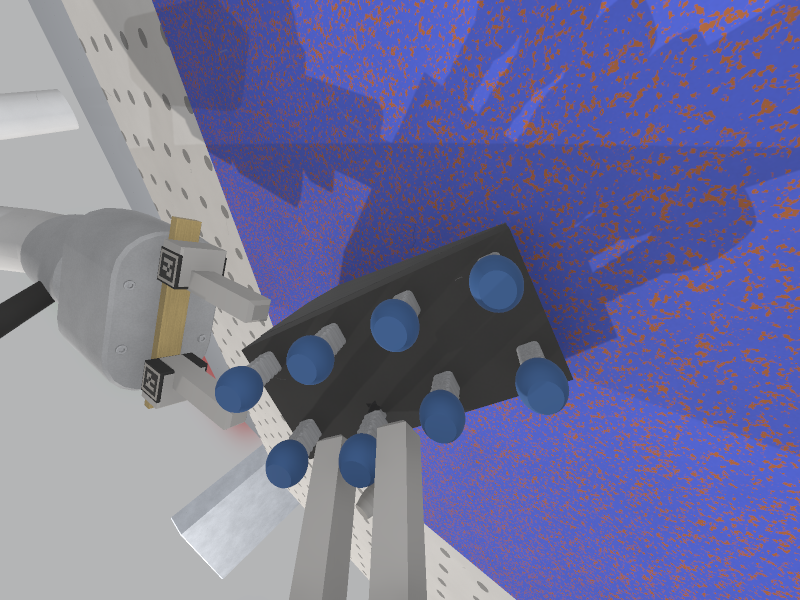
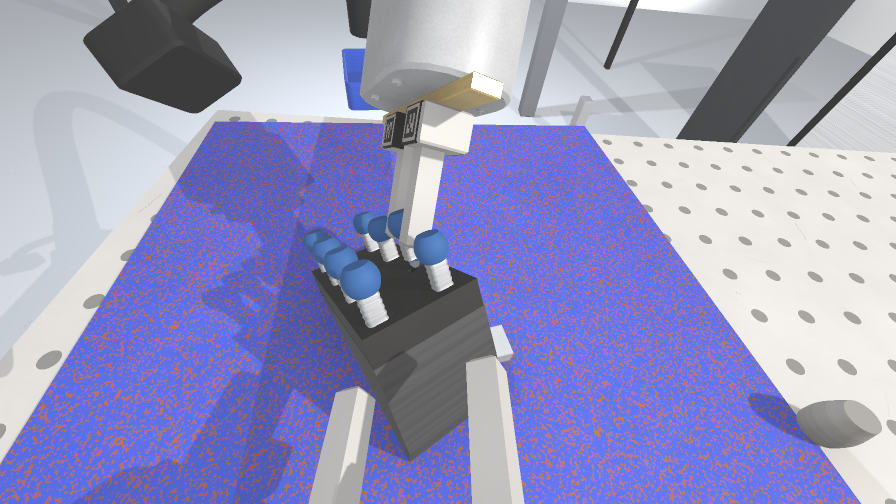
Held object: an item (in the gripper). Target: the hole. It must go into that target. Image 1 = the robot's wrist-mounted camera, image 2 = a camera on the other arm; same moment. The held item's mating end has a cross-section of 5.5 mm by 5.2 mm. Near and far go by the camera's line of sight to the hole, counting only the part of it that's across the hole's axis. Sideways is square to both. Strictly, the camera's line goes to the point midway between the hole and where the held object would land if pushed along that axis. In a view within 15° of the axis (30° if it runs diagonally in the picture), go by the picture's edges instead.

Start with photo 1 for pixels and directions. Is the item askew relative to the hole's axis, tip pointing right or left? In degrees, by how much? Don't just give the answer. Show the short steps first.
Tip at (380, 413)
30 mm back along its center line: (356, 472)
If it were straight, that would be at (356, 472)
The difference has a component of 0.0 px right
At about 3.3 px/mm, that's 0.0 / 3.3 = 0.0 mm
Its back end leans asin(0.0 / 30) = 0° that way
Answer: 0°
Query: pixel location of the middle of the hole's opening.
(373, 407)
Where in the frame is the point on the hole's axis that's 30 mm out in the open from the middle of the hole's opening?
(347, 465)
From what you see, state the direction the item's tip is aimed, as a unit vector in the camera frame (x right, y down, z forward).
[0.20, -0.30, 0.93]
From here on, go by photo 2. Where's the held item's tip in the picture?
(416, 266)
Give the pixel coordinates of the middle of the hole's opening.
(413, 269)
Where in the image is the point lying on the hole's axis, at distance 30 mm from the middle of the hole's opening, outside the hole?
(395, 216)
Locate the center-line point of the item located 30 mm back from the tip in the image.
(399, 213)
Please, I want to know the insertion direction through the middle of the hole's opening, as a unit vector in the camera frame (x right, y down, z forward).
[0.25, 0.90, 0.35]
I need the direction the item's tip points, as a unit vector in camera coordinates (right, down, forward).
[0.25, 0.90, 0.35]
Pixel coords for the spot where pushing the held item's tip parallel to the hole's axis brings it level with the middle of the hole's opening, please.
(416, 266)
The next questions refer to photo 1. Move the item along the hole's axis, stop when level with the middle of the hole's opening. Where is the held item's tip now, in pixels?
(380, 412)
